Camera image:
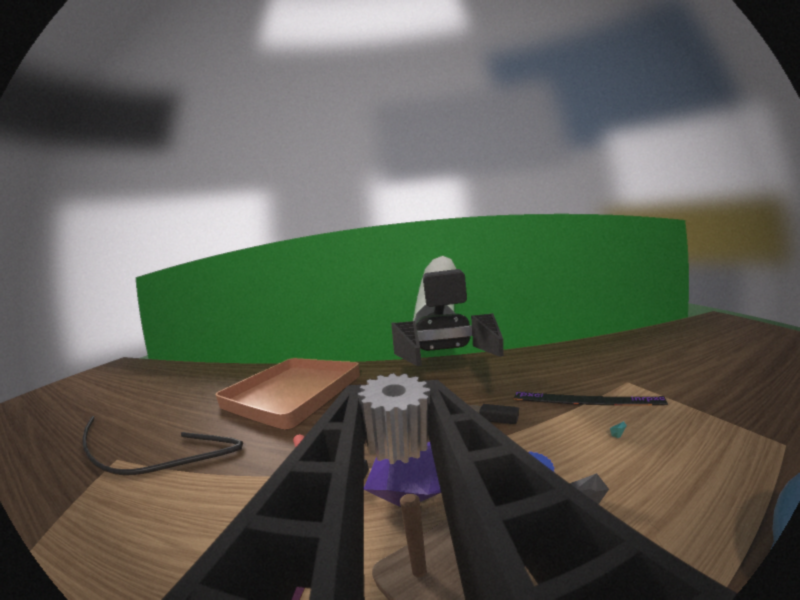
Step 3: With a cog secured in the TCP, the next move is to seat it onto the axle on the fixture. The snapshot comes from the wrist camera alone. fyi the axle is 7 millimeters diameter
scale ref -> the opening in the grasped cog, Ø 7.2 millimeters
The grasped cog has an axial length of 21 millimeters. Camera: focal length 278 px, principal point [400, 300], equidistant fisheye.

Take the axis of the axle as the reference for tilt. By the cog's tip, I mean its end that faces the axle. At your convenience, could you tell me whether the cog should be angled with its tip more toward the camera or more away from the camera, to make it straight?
Toward

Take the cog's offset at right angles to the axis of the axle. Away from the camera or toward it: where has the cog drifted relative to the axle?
Away from it

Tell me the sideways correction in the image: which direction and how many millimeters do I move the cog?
Right, 1.8 mm

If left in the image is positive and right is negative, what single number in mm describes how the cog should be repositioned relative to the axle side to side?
-1.8 mm

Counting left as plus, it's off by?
1.8 mm

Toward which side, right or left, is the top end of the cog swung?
right

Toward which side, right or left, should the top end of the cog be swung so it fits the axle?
left

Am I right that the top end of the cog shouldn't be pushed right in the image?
Yes
